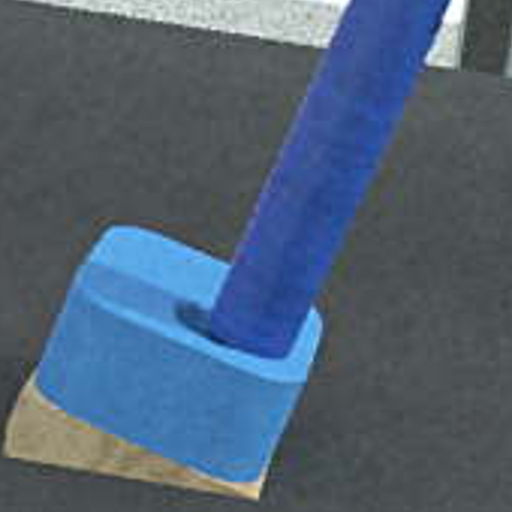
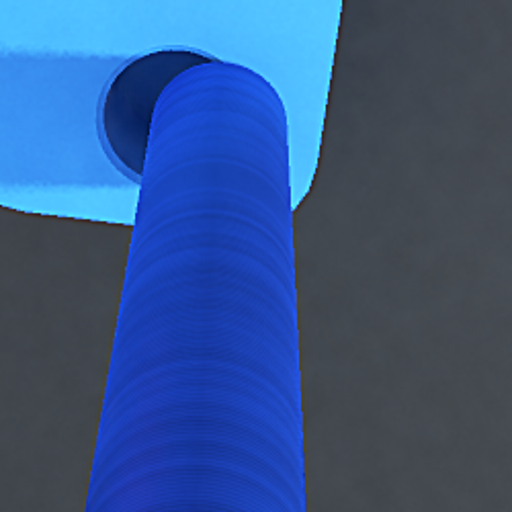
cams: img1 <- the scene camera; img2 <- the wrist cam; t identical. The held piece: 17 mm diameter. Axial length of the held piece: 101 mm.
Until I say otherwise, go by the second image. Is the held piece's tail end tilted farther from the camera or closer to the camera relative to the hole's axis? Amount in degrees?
Farther, 2°
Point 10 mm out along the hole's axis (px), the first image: x=239, y=280
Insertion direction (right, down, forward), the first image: [-0.34, 0.88, 0.34]
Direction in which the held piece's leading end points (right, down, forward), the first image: [-0.34, 0.86, 0.38]
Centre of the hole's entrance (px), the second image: x=174, y=119
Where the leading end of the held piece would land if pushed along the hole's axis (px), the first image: x=247, y=338
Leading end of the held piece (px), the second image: x=219, y=125
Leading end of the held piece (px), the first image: x=248, y=336
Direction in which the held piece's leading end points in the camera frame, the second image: [-0.02, -0.27, 0.96]
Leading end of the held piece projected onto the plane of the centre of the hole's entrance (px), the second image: x=219, y=124
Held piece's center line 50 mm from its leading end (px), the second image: x=207, y=326
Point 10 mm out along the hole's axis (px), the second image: x=169, y=148
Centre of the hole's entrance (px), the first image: x=219, y=326
